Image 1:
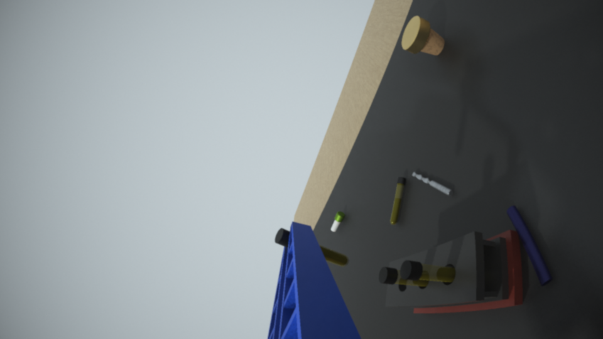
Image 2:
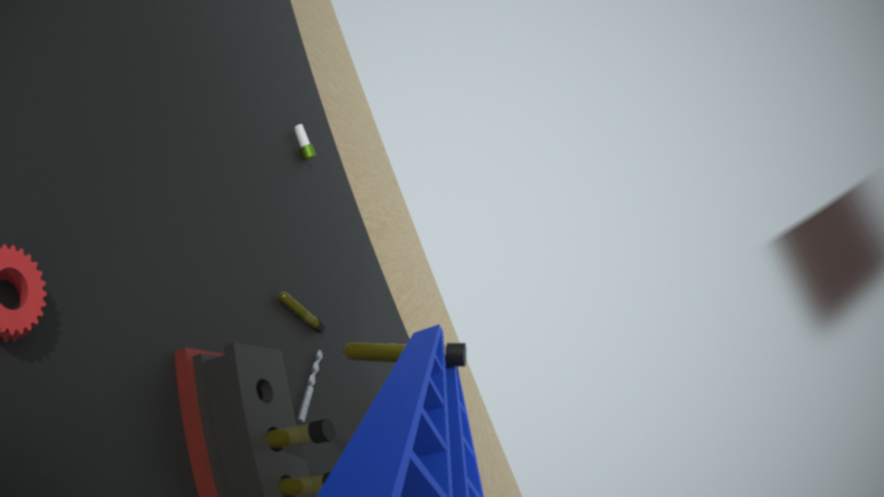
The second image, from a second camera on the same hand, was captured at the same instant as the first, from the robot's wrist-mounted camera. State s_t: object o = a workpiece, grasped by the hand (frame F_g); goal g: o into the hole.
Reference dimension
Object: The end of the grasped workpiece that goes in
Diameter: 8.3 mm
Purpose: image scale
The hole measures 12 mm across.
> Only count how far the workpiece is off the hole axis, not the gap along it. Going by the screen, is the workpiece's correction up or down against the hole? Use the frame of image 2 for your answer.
The correction is down on the screen.

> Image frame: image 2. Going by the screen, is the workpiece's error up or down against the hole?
The error is up on the screen.

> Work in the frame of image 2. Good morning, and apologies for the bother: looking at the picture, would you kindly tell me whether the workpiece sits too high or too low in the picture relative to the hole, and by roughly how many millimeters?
Too high, by 8 mm

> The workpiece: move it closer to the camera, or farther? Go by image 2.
Closer

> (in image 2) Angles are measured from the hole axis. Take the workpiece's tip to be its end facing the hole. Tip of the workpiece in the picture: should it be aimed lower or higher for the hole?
lower

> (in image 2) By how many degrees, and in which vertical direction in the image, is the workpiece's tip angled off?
19° up
